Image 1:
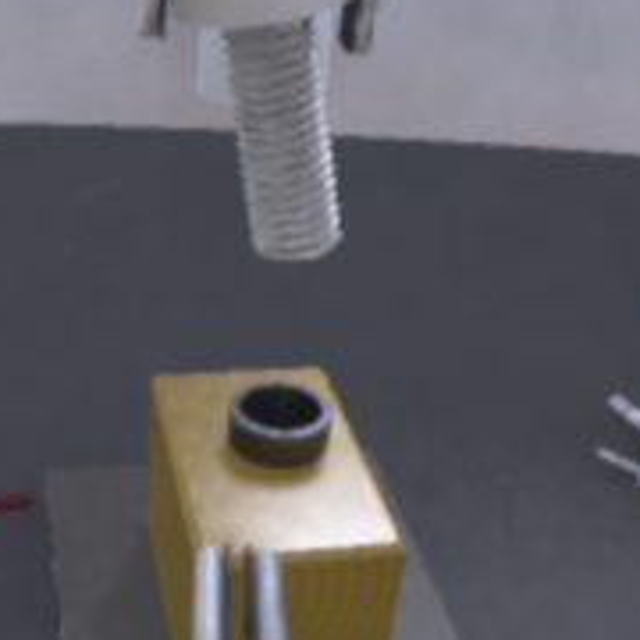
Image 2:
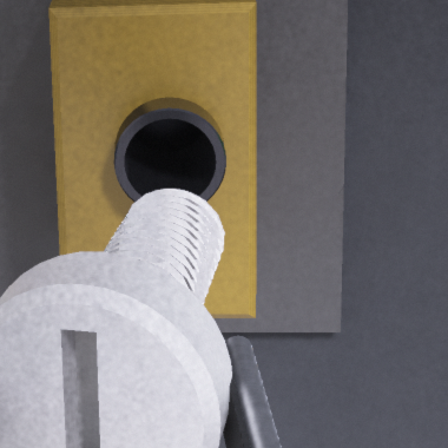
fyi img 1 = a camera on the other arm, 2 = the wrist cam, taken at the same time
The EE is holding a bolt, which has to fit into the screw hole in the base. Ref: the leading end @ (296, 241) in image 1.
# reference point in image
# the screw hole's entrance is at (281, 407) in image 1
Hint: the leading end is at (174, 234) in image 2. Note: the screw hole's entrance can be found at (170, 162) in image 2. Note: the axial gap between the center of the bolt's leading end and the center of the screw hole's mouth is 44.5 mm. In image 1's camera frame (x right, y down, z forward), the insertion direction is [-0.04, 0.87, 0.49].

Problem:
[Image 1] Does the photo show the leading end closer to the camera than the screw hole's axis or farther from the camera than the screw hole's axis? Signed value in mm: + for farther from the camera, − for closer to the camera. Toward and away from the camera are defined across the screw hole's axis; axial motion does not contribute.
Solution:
0
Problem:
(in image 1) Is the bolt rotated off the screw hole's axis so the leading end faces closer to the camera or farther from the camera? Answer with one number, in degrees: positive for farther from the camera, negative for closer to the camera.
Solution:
+2.5
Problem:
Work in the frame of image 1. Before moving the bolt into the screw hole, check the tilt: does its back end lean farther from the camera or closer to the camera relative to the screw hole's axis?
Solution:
closer
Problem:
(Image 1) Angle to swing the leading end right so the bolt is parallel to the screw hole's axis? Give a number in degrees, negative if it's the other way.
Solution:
-11.2
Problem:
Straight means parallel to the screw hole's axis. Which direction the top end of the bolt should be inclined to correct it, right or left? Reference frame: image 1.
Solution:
It should be inclined to the right.
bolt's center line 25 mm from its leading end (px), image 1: (283, 139)
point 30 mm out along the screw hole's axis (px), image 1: (291, 298)
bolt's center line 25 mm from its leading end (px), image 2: (147, 286)
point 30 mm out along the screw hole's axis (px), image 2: (172, 209)
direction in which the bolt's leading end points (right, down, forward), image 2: [0.29, -0.26, 0.92]
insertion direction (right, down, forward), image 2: [0.09, -0.27, 0.96]
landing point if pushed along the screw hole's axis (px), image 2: (170, 161)
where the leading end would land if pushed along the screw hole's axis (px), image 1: (281, 407)
